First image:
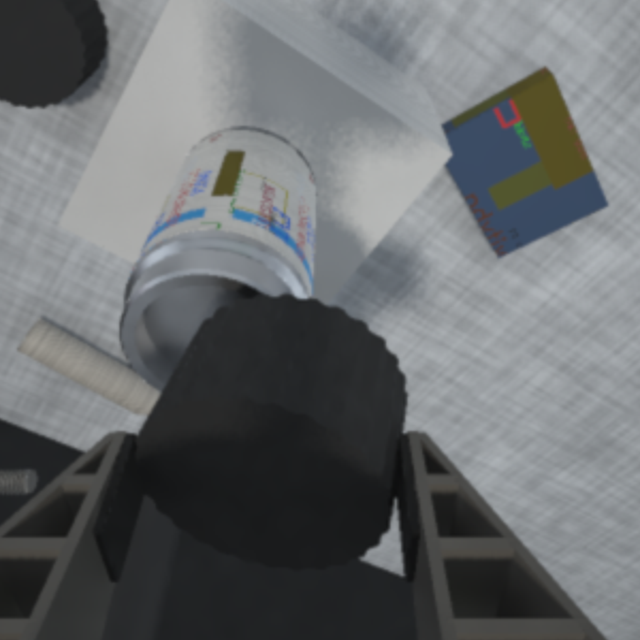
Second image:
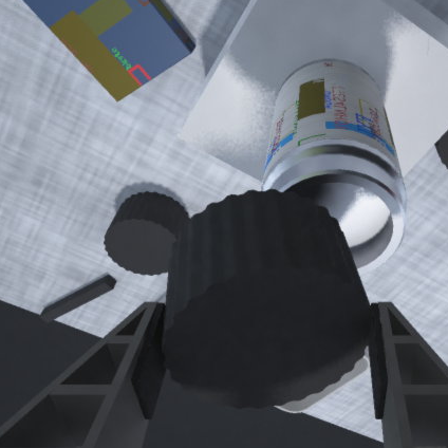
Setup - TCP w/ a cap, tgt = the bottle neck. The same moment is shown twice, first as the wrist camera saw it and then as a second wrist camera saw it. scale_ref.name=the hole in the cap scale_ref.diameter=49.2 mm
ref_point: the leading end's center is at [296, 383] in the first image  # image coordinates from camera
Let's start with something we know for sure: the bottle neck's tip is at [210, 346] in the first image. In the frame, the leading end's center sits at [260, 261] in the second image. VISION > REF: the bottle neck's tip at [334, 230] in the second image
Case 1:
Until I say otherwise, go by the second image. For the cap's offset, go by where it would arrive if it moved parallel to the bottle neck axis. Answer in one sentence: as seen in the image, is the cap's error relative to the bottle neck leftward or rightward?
Its error is leftward.

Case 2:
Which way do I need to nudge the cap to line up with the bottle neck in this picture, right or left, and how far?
Right, 22.9 mm

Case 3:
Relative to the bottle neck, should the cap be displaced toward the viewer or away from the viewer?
Toward the viewer

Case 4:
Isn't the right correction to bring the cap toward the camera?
Yes

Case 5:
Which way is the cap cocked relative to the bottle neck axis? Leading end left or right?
Left

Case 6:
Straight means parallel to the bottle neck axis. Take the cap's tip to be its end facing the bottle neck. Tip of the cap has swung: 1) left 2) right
1
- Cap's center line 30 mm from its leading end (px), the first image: [260, 488]
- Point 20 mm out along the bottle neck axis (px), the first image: [196, 403]
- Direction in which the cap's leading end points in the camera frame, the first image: [0.19, -0.55, 0.81]
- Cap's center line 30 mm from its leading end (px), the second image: [271, 341]
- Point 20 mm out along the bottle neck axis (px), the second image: [336, 275]
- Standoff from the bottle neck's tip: 13.9 mm
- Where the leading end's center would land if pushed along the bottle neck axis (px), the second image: [264, 231]
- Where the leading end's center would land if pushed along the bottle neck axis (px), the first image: [298, 345]

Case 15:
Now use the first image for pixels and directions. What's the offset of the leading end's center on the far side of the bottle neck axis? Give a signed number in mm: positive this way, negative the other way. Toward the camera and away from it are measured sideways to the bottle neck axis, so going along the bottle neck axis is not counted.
-4.6

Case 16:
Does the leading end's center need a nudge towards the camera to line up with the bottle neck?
No
